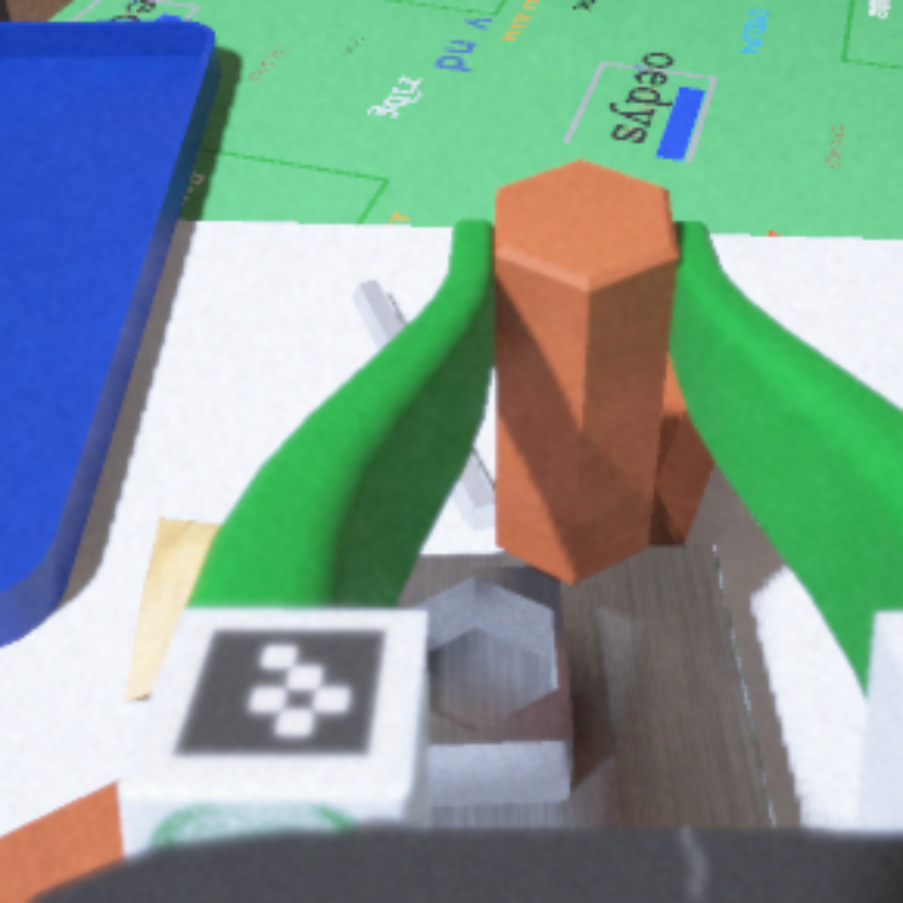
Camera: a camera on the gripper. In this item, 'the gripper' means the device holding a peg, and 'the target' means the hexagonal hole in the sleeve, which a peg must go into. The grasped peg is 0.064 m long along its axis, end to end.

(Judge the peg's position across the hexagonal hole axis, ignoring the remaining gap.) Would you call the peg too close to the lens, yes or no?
No
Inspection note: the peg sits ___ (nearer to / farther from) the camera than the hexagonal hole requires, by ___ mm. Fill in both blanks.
Farther from, 20 mm
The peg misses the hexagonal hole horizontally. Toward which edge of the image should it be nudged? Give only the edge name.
left
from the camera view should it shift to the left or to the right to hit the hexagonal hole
to the left
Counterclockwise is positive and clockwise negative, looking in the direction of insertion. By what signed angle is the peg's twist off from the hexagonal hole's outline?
-3°
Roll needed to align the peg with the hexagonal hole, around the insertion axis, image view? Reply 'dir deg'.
ccw 3
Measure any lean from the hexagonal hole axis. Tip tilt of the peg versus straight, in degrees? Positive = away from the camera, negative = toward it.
+4°
